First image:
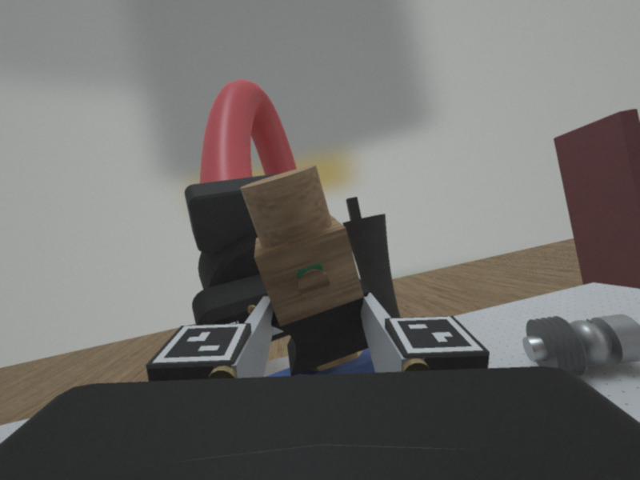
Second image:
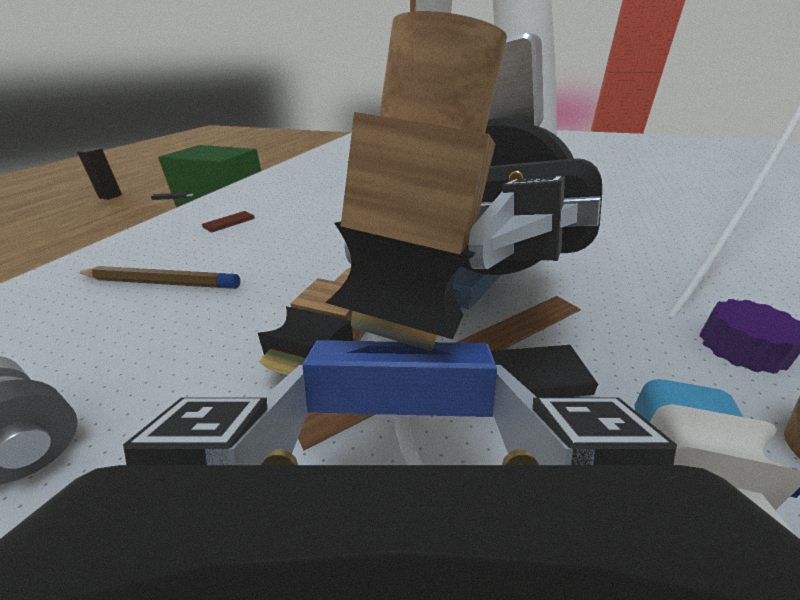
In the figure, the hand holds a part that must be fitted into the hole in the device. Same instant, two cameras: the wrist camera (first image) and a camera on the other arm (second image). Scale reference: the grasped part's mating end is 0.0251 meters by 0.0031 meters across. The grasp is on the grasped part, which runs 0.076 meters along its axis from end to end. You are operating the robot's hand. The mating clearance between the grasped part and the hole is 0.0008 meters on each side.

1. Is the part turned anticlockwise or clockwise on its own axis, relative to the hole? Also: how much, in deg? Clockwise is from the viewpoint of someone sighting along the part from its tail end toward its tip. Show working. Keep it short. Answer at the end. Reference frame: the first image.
Across its tip, its midline runs from (310, 372) to (364, 352)
Matched to the hole, that would run from (312, 376) to (361, 348)
So it's rolled about 14° clockwise
Answer: 14 deg clockwise
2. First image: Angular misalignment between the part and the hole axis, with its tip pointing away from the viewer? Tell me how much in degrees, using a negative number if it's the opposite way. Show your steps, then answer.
If it were straight, the part would be seen about 54° from end-on
It's seen about 51° from end-on
Its tail end leans 54 - 51 = 3° toward the viewer, so its tip points away from the viewer
Answer: +3
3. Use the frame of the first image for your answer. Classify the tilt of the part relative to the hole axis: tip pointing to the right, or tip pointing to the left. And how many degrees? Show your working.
Tip at (337, 362)
50 mm back along its center line: (301, 248)
If it were straight, that would be at (324, 240)
The difference has a component of 23.3 px to the left
At about 2.82 px/mm, that's 23.3 / 2.82 = 8.3 mm
Its tail end leans asin(8.3 / 50) = 10° that way, so its tip points to the right
Answer: 10 deg right
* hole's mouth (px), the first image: (329, 363)
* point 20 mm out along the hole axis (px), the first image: (324, 319)
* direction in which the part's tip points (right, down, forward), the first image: [0.27, 0.92, 0.30]
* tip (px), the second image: (392, 337)
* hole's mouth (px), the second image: (399, 349)
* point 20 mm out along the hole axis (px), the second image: (399, 281)
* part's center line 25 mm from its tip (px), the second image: (407, 253)
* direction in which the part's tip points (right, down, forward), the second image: [-0.17, 0.92, 0.34]
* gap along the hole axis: 2.1 mm
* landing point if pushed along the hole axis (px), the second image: (392, 343)
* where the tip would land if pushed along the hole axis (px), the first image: (338, 366)
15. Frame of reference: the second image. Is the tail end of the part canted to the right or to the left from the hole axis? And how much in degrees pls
10 deg right
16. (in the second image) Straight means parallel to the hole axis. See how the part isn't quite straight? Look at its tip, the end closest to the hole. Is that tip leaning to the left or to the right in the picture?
Left
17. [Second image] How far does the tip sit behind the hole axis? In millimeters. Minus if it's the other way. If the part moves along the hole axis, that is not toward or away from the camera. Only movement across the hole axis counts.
+3.7
